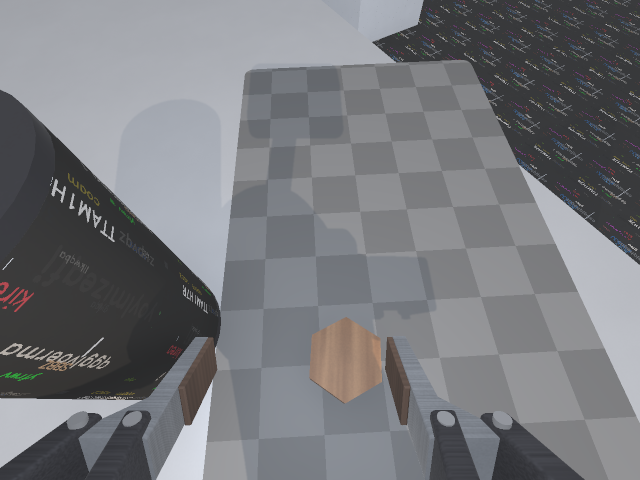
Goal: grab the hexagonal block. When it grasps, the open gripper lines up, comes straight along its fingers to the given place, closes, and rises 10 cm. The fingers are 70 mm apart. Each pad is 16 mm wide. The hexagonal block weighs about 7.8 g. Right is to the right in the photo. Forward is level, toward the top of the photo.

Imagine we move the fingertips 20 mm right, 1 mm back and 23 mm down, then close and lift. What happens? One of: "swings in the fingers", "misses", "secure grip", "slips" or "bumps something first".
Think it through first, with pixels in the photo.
Open fingertips: (271, 363) and (419, 363)
Their height above the table: 11 mm
Way in: clear.
The fingers overlap it by 12 mm from their tips.
Width at the pads: 33 mm
Once gripped, the pads press on it head-on.
Weight: about 7.8 g
Center of mass: (344, 359)
The pads can hold that.
Answer: secure grip

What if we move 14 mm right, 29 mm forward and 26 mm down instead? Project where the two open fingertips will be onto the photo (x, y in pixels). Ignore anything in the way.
(266, 303) and (398, 302)

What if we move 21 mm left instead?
(165, 353) and (334, 353)
